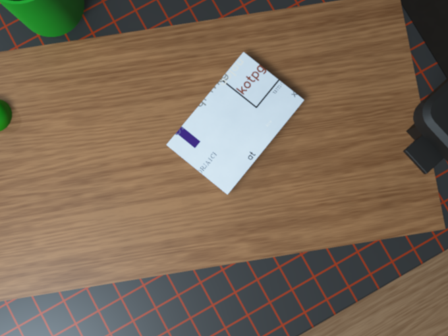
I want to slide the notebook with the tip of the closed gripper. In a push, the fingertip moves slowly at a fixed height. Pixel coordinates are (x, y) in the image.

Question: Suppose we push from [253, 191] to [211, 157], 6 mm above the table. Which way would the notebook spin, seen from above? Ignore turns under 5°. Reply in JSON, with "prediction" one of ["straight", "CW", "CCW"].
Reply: {"prediction": "CW"}

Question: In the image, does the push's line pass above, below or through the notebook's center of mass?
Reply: Below it

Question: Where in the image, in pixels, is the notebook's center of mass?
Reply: [235, 123]

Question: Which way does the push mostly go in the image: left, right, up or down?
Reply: left
